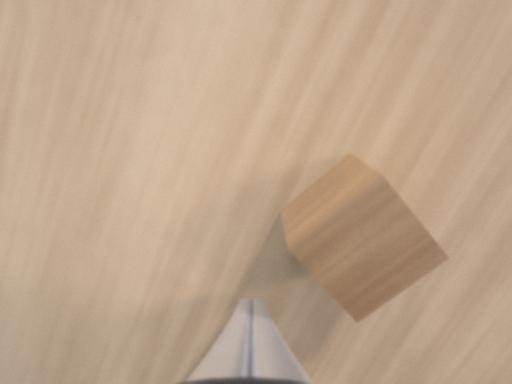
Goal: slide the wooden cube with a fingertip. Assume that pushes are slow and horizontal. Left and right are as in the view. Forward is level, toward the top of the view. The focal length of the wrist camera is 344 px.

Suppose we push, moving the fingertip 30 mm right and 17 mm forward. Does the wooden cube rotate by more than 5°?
Yes

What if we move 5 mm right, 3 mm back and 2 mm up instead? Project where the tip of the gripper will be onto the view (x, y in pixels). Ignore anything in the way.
(266, 314)

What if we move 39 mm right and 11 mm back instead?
(363, 330)

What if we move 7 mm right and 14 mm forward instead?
(274, 265)
